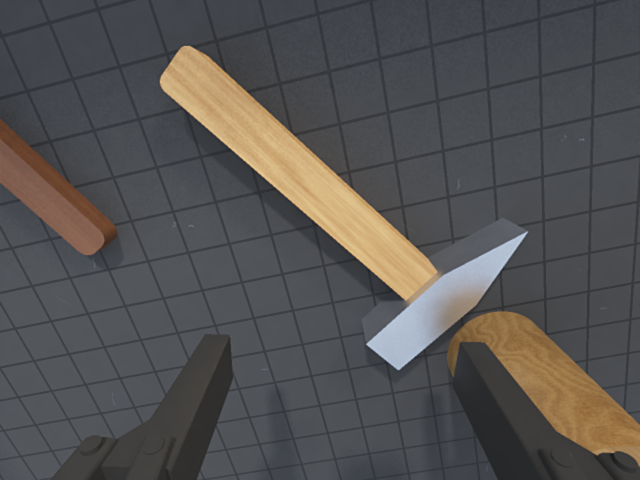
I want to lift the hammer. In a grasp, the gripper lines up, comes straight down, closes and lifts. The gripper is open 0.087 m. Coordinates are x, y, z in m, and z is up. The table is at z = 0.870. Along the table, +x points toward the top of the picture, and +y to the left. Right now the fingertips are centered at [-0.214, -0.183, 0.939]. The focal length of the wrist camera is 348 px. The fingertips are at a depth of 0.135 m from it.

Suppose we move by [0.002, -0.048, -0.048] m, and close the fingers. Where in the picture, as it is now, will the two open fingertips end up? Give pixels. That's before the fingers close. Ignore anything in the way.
[347, 295] and [516, 300]

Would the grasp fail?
No

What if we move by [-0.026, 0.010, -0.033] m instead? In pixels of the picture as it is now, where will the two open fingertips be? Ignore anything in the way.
[233, 358] and [406, 363]

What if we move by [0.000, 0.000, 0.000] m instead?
[231, 357] and [455, 364]

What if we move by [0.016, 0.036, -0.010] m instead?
[145, 306] and [361, 312]

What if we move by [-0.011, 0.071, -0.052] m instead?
[127, 311] and [287, 316]

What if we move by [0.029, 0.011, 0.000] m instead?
[194, 291] and [435, 298]

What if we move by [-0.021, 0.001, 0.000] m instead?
[233, 400] and [447, 407]

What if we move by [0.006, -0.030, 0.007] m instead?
[307, 356] and [548, 363]
